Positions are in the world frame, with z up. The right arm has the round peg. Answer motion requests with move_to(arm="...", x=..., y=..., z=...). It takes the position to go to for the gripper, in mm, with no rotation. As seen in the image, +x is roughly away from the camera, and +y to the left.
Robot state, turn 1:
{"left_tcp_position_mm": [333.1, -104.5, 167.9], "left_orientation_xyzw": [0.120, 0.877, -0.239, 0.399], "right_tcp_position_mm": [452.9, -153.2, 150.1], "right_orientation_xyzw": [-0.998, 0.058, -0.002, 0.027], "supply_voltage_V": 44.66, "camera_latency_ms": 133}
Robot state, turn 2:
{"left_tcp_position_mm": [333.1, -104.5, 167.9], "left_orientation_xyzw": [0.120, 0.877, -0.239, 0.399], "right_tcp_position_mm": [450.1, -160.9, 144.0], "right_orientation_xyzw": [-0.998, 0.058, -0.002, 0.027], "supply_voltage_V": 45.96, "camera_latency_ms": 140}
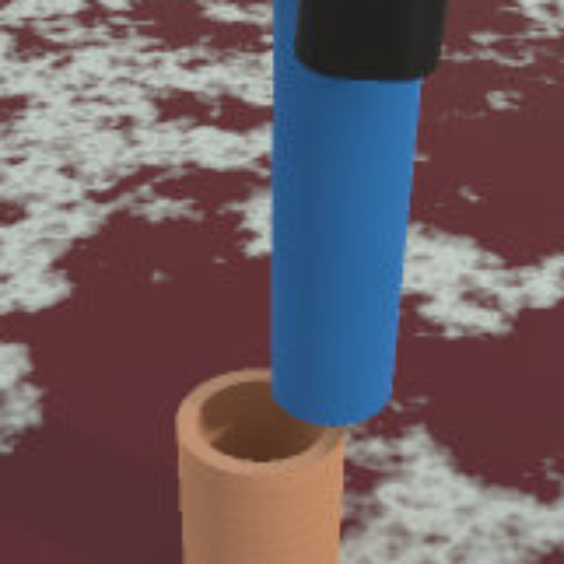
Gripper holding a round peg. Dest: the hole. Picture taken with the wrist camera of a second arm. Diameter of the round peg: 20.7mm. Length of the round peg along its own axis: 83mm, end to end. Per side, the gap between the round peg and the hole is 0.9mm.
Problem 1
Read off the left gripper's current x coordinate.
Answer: 333.1
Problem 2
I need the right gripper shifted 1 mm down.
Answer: move_to(arm="right", x=450.1, y=-160.9, z=143.0)
